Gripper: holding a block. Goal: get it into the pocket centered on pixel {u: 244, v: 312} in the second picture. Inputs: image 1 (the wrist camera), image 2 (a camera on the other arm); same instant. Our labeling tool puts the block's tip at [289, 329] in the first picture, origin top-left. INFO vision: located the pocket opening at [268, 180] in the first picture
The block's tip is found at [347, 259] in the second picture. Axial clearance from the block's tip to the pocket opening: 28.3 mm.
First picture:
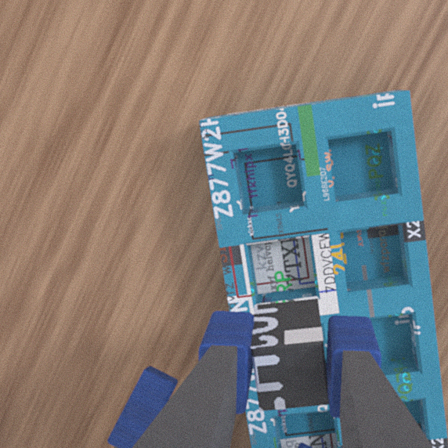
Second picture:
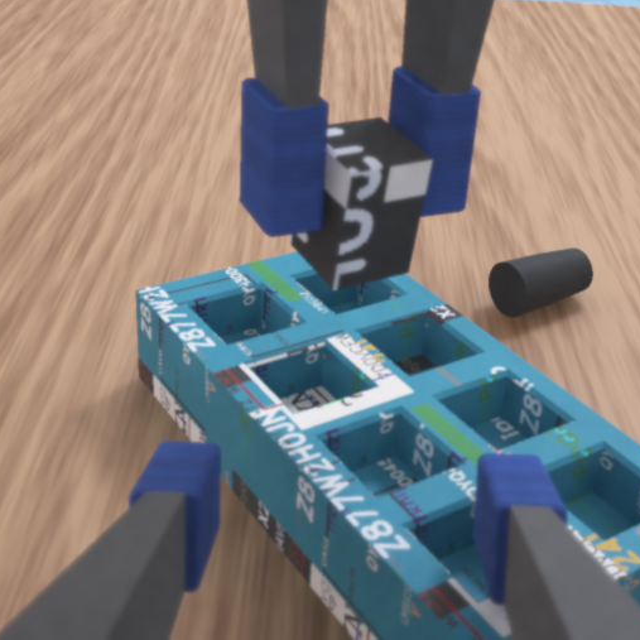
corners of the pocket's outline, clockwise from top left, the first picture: [232, 153], [295, 144], [304, 206], [242, 215]
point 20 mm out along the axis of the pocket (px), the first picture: [265, 190]
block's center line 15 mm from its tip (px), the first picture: [290, 359]
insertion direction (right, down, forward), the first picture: [0.03, -0.18, 0.98]
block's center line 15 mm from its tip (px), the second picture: [360, 185]
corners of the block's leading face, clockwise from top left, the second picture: [292, 246], [360, 231], [404, 274], [333, 290]
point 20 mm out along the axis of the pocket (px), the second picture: [246, 227]
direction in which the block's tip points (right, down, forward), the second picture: [-0.13, 0.81, 0.57]
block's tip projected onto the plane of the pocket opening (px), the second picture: [337, 392]
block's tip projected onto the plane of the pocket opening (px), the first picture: [290, 295]
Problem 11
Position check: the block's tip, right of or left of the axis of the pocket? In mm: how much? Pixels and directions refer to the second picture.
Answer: 19.3 mm right
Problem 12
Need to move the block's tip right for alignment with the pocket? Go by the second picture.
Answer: no
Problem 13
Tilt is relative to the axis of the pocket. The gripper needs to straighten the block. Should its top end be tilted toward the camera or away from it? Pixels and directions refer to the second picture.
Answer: away
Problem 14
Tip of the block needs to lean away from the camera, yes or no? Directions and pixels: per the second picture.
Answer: No
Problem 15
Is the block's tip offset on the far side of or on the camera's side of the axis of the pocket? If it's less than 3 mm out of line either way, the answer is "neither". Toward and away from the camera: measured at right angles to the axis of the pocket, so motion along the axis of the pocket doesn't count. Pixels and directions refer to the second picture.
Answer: camera's side
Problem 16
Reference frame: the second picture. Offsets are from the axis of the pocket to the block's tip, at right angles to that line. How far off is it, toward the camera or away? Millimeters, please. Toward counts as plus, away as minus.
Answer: +27.8 mm
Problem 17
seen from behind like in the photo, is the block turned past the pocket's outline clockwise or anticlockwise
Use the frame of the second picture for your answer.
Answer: clockwise
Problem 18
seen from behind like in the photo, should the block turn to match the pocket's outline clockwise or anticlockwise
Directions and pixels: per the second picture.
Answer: anticlockwise
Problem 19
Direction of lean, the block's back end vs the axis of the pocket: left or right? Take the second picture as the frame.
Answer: right
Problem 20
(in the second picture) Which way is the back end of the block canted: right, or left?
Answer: It's canted right.
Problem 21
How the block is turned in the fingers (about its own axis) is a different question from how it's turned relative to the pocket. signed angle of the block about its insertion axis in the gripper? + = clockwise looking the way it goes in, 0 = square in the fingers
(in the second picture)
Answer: -8°
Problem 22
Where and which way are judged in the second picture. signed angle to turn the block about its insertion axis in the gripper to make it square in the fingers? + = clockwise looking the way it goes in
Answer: +8°
